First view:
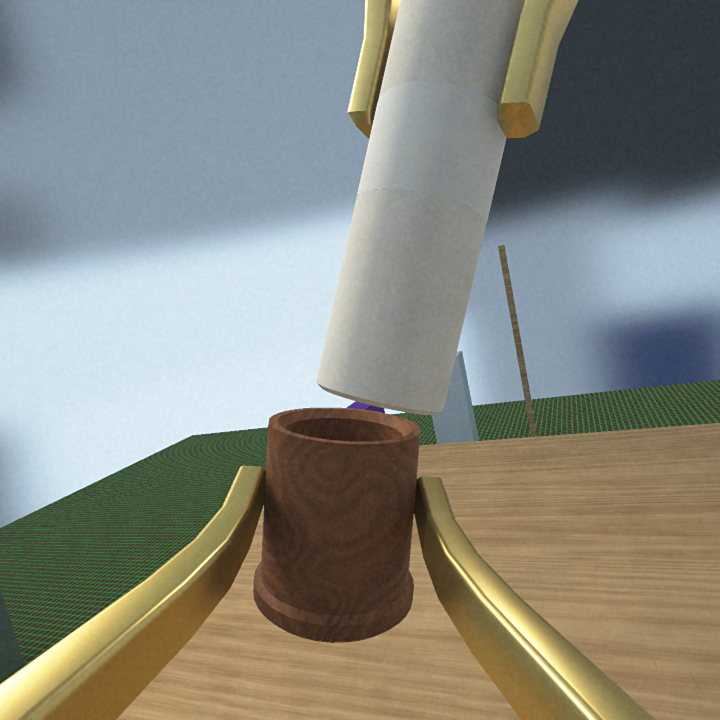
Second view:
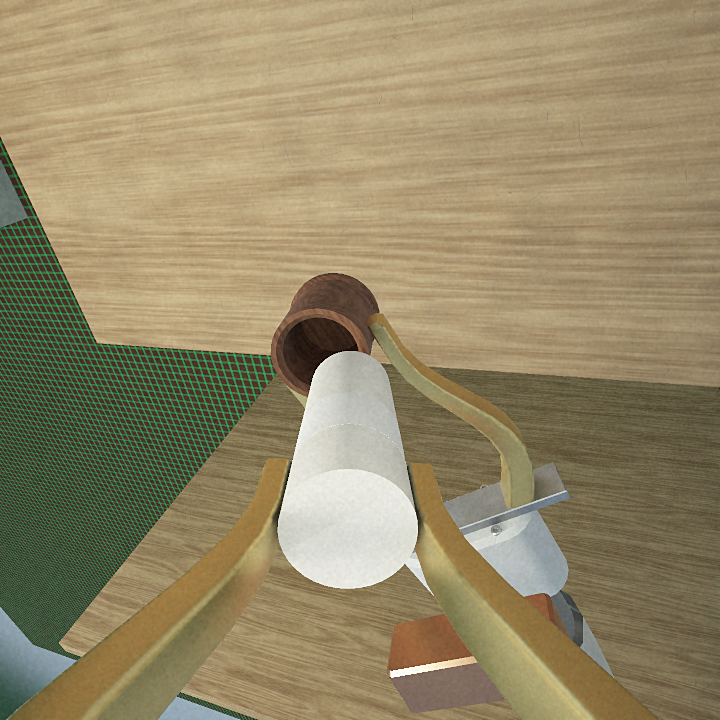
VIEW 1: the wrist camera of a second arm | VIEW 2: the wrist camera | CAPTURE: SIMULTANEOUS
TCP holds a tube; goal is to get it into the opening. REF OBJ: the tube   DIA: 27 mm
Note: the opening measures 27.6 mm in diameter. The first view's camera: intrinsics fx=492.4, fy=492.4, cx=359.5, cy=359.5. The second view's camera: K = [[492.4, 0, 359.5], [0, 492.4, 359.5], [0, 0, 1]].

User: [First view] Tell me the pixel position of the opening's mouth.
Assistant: (345, 423)

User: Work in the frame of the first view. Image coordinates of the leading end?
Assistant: (378, 399)

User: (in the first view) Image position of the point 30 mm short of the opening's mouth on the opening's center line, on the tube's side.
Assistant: (353, 294)

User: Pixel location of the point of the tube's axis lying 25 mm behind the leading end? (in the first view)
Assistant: (404, 282)

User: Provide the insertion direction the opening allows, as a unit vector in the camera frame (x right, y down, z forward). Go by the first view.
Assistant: [-0.07, 0.99, 0.10]

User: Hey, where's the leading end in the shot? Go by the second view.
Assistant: (350, 387)

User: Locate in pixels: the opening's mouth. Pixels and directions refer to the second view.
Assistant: (319, 356)

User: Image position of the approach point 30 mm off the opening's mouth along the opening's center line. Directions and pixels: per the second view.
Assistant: (303, 397)

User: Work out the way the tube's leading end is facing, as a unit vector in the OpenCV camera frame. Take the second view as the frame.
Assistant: [-0.01, -0.30, 0.95]

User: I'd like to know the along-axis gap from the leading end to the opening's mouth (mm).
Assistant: 8.3

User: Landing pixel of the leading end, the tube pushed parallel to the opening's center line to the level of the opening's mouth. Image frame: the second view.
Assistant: (353, 376)

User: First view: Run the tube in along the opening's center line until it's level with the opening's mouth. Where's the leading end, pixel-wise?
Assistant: (375, 438)

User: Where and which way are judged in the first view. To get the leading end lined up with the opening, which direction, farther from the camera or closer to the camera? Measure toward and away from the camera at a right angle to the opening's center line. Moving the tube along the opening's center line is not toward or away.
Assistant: Farther

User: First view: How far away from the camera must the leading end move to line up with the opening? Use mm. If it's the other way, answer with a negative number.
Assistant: +12.3

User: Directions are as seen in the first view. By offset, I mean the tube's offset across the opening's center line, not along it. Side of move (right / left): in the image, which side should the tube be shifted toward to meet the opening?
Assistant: Left

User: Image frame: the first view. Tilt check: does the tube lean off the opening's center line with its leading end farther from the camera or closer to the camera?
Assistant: Closer

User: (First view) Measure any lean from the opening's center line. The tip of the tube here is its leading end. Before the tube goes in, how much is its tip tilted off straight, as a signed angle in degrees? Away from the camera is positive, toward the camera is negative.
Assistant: -4°
